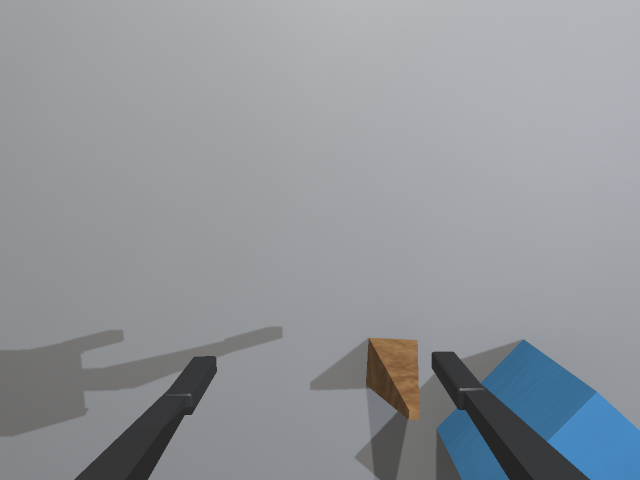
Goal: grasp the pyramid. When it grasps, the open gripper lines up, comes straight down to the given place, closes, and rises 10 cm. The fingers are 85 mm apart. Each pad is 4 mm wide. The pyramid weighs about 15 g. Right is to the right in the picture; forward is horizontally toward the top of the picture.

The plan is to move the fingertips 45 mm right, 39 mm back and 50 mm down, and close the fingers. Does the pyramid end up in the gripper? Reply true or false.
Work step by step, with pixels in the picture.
Open fingertips: (328, 399) and (491, 396)
Their height above the table: 52 mm
Way in: clear.
The fingers overlap it by 15 mm from their tips.
Width at the pads: 10 mm
Once gripped, the pads press on it about 10° from head-on.
Weight: about 15 g
Center of mass: (396, 375), 2 mm horizontally from the middle of where it's gripped
The pads can hold that.
Answer: true

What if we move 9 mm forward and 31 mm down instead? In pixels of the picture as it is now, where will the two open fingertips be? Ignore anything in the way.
(231, 319) and (415, 316)

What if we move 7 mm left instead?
(200, 365) and (414, 361)

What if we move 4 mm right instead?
(228, 364) and (442, 360)

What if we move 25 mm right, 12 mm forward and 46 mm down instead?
(287, 305) and (457, 301)
